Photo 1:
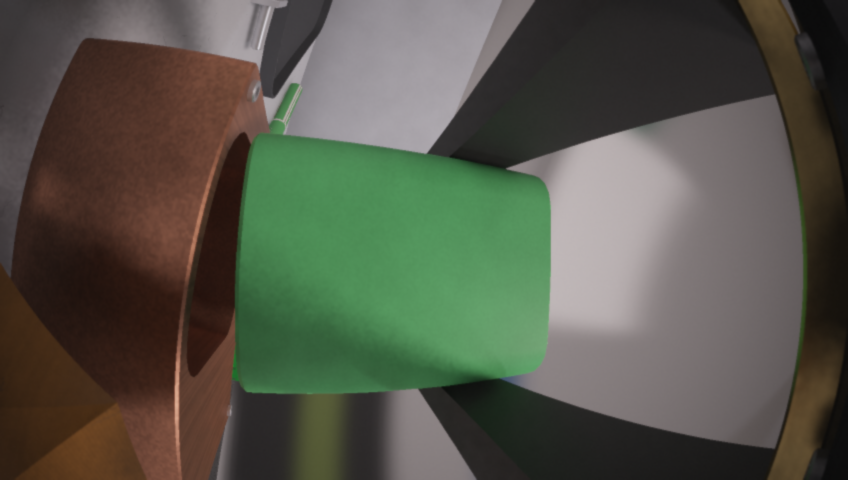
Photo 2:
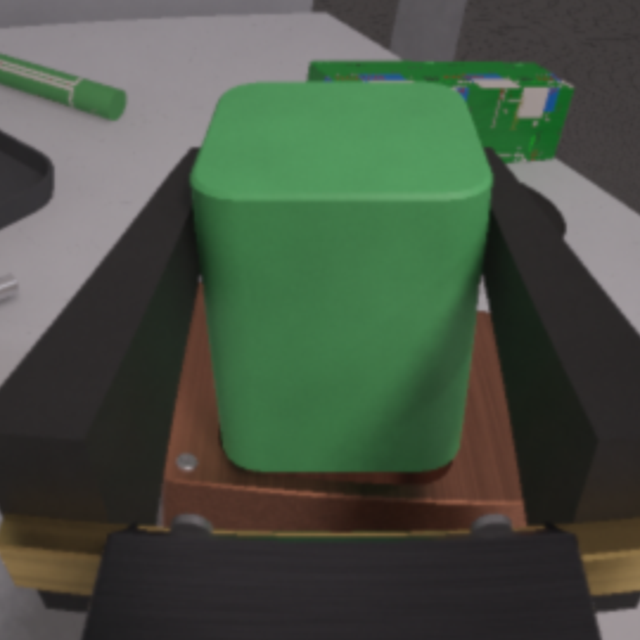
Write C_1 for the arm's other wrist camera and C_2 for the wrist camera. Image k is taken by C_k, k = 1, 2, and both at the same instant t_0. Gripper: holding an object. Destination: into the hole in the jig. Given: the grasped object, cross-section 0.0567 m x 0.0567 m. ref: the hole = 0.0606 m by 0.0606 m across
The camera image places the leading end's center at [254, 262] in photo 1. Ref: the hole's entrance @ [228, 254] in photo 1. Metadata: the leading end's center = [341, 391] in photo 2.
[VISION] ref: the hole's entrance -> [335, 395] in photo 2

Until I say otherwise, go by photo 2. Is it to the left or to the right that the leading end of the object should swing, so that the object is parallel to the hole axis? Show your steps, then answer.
Leading end at [341, 391]
50 mm back along its center line: [341, 225]
If it were straight, that would be at [378, 227]
The difference has a component of 36.5 px to the left
At about 4.53 px/mm, that's 36.5 / 4.53 = 8.1 mm
Its tail end leans asin(8.1 / 50) = 9° that way, so its leading end points to the right
Answer: Left
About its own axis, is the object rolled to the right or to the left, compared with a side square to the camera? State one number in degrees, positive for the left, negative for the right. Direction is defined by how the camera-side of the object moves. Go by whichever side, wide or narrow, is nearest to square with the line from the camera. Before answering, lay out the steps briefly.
Across its leading end, its midline runs from [234, 390] to [447, 390]
Square to the camera, that would run from [234, 390] to [447, 390]
So it's rolled about 0°
Answer: 0
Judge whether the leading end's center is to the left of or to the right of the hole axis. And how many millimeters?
1.4 mm right
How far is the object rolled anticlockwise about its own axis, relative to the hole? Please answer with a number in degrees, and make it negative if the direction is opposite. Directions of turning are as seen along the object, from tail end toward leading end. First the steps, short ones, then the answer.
Across its leading end, its midline runs from [234, 390] to [447, 390]
Matched to the hole, that would run from [234, 393] to [447, 387]
So it's rolled about 3° clockwise
Answer: -3
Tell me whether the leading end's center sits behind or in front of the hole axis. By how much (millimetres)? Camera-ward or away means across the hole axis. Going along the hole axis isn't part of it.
7.6 mm in front
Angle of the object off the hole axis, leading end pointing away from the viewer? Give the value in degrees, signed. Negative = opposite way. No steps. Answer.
1
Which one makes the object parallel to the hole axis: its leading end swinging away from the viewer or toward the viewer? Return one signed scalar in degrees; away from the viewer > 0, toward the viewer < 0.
-1
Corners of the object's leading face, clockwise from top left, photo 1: [253, 123], [270, 185], [262, 340], [238, 400]
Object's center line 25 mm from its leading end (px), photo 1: [344, 267]
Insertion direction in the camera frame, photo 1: [-0.91, -0.23, -0.35]
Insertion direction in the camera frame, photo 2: [-0.16, 0.87, 0.47]
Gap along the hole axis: 9.0 mm
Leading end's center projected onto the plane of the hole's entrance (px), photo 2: [335, 415]
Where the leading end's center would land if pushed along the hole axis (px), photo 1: [223, 254]
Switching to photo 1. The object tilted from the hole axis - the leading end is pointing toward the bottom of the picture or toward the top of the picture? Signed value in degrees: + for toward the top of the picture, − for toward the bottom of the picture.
-9
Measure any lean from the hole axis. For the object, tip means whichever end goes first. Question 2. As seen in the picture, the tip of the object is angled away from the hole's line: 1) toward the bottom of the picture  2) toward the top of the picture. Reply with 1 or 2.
1
